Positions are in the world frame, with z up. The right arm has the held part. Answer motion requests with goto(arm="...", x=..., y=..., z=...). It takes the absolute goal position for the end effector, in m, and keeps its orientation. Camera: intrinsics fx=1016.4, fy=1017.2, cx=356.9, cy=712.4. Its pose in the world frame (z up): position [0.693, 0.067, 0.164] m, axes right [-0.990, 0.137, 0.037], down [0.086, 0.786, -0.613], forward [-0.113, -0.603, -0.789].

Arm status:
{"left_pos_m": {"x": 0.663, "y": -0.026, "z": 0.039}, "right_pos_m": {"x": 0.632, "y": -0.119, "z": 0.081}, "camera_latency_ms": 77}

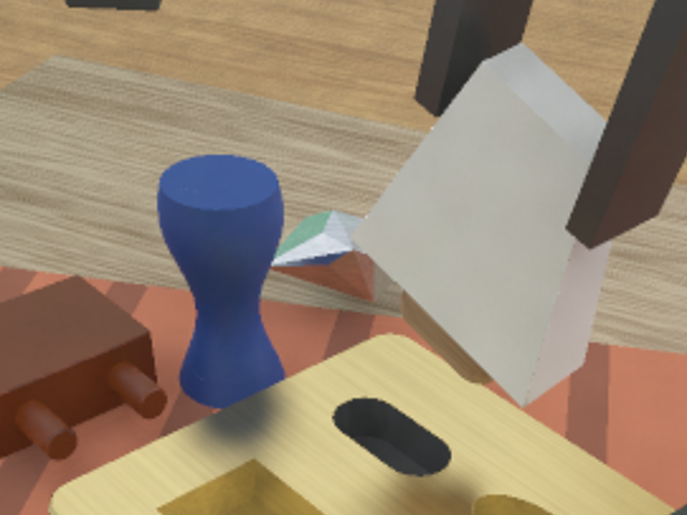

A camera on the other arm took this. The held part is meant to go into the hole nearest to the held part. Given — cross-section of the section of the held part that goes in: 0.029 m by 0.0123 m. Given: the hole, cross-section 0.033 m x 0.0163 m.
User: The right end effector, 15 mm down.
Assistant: goto(arm="right", x=0.632, y=-0.119, z=0.066)
